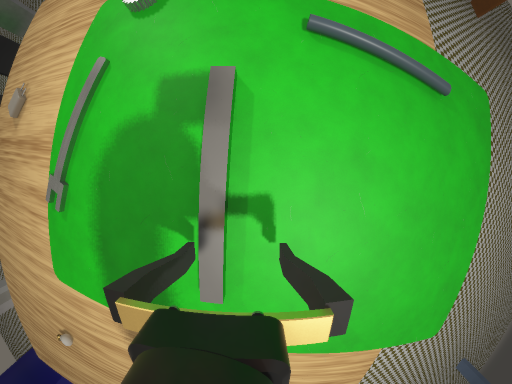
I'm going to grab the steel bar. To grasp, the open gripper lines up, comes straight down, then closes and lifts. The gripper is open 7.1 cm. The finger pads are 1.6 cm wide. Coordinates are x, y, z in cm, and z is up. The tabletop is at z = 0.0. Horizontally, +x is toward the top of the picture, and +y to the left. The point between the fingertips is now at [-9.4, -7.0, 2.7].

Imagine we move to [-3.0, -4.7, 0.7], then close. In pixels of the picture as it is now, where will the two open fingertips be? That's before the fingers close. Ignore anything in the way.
[174, 175] and [252, 174]

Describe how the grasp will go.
It's held firmly, and lifts cleanly.

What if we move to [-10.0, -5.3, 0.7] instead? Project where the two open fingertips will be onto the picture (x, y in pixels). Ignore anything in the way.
[184, 248] and [258, 250]

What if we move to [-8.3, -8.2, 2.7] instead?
[208, 239] and [294, 239]

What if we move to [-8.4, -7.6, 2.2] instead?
[201, 238] and [285, 238]

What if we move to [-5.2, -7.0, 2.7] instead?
[192, 202] and [280, 202]

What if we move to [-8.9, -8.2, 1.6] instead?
[211, 242] and [291, 242]
